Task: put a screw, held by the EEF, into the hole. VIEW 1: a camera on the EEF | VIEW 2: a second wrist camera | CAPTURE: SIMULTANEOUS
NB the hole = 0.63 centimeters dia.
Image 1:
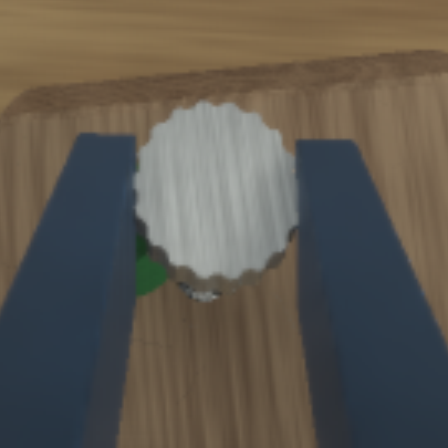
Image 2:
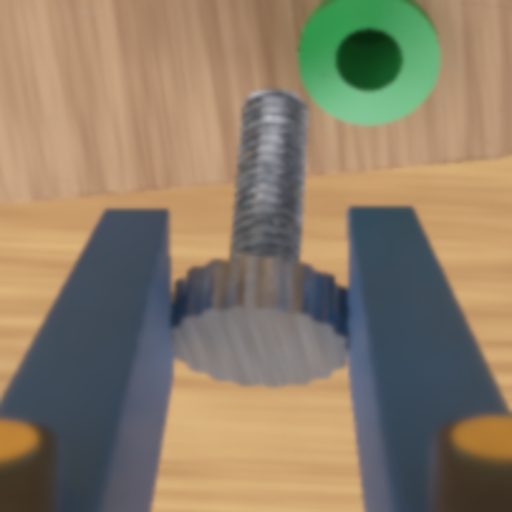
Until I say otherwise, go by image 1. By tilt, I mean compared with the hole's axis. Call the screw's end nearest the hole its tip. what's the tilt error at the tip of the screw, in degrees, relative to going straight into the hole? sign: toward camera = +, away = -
-34°

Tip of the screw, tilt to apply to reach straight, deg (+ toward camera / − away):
34°

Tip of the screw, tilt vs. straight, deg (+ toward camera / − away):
-34°

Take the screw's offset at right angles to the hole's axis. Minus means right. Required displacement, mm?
8.2 mm

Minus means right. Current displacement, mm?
-8.2 mm
